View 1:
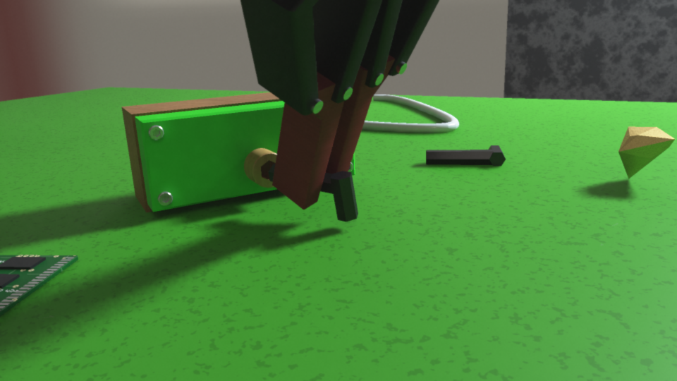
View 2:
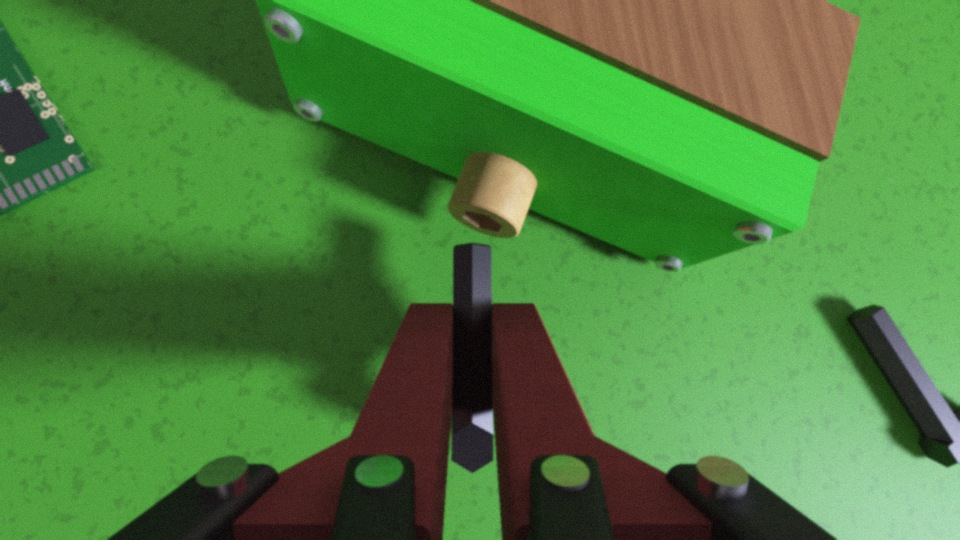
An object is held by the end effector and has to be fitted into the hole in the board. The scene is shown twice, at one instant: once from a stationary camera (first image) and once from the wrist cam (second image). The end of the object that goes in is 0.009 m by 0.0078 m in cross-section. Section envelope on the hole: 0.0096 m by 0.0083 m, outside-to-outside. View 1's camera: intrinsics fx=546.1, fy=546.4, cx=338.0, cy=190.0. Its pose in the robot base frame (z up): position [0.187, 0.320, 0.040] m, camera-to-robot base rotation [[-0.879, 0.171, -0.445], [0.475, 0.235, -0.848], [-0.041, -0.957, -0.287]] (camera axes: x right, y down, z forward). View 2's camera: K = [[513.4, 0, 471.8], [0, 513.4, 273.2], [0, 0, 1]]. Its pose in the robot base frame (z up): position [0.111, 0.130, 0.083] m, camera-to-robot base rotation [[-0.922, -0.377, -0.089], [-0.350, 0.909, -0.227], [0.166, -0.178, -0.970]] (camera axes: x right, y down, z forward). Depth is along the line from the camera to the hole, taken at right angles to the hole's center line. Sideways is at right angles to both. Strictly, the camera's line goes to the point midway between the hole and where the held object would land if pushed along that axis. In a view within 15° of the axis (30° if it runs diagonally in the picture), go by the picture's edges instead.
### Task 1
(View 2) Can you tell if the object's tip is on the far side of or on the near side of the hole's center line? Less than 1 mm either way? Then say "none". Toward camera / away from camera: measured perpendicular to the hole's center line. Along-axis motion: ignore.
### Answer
none
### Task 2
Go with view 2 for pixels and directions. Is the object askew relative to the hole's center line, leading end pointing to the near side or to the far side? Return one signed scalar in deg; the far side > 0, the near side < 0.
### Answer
-1
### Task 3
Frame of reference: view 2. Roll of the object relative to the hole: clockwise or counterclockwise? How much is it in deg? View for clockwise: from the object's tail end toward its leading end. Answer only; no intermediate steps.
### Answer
counterclockwise, 10°
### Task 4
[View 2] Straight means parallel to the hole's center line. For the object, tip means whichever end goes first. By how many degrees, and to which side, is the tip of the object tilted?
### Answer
21° to the left
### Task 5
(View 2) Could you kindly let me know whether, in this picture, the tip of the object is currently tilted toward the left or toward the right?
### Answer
The tip is tilted toward the left.
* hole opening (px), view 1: (269, 170)
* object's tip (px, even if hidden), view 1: (274, 173)
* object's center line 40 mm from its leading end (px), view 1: (343, 185)
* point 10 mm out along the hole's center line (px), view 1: (278, 175)
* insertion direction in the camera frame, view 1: [-0.47, -0.23, 0.85]
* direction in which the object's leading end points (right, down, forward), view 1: [-0.75, -0.15, 0.64]
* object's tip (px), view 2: (472, 247)
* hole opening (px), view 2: (482, 221)
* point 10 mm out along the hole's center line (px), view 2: (465, 264)
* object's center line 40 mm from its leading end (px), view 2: (472, 447)
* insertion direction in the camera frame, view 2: [0.35, -0.91, 0.23]
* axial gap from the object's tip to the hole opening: 0.60 cm
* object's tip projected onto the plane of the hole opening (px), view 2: (482, 221)
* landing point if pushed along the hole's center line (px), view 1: (269, 170)
